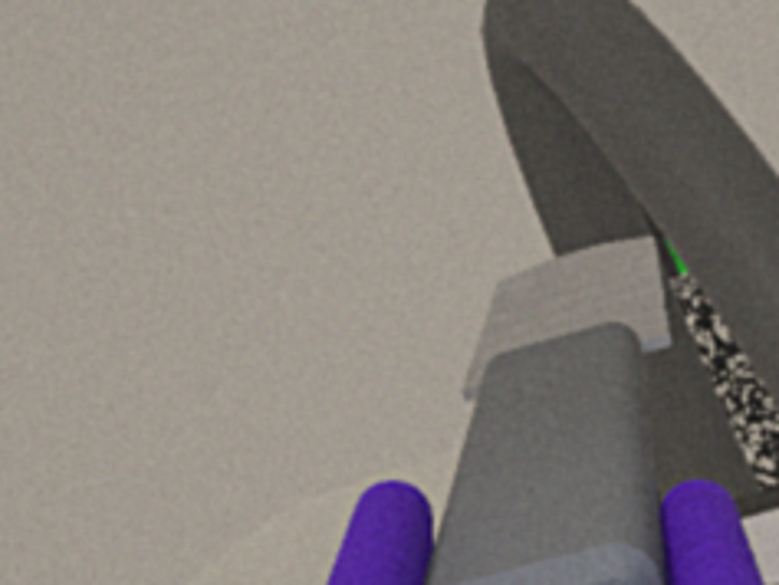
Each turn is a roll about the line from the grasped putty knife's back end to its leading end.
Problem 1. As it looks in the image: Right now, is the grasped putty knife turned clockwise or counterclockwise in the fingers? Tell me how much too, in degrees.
counterclockwise, 17°
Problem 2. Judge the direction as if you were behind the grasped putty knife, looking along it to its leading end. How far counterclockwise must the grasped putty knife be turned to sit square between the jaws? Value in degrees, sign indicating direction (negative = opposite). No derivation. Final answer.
-17
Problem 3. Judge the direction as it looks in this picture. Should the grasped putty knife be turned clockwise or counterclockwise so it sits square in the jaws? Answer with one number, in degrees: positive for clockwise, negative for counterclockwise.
17
